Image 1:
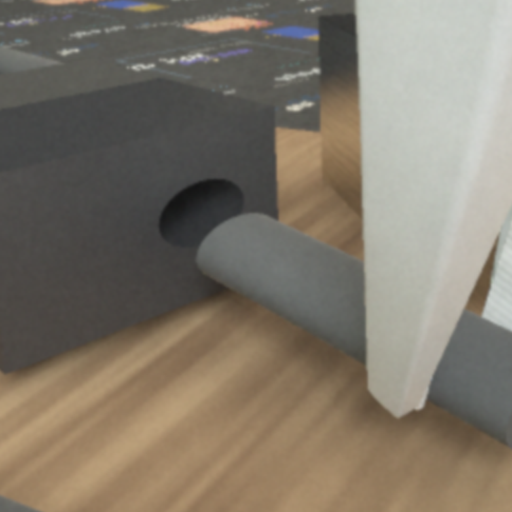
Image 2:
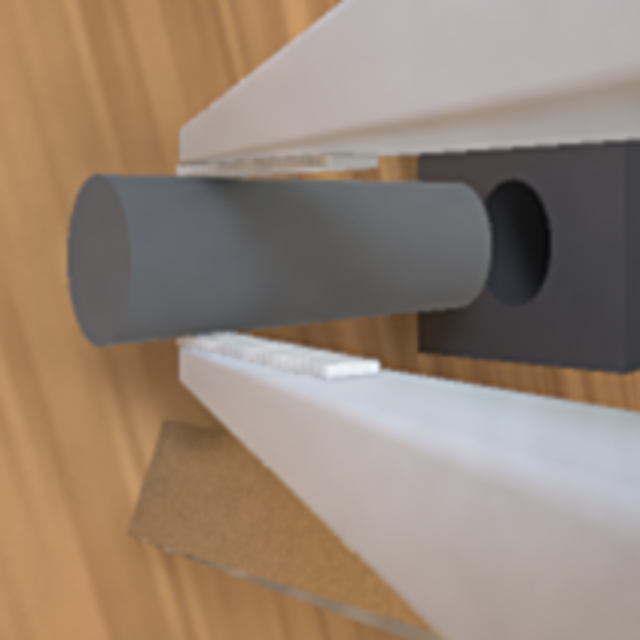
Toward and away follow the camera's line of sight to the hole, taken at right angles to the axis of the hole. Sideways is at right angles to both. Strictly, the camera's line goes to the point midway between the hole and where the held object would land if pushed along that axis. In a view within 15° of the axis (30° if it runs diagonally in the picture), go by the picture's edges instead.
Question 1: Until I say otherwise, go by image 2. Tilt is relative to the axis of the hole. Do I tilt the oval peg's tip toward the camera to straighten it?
No.
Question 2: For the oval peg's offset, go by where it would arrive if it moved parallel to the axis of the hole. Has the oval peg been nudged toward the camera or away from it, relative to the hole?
Away from it
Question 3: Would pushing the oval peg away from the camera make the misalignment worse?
Yes
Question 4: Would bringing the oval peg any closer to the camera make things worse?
No
